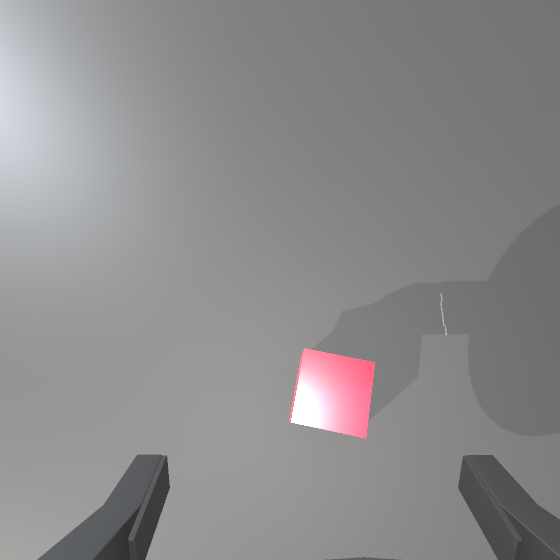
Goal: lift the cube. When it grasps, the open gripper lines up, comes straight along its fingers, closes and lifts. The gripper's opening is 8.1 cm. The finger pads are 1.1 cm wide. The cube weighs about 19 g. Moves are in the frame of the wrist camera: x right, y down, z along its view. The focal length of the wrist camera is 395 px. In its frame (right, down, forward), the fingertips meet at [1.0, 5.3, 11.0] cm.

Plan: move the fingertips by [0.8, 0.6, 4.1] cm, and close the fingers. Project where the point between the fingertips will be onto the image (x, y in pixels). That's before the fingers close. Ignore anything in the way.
[326, 434]

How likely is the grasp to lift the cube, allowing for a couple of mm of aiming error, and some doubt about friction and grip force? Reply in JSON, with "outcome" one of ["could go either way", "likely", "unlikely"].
{"outcome": "could go either way"}

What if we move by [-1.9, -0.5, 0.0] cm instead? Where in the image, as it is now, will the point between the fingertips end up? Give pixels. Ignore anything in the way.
[247, 454]

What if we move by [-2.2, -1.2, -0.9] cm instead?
[233, 440]
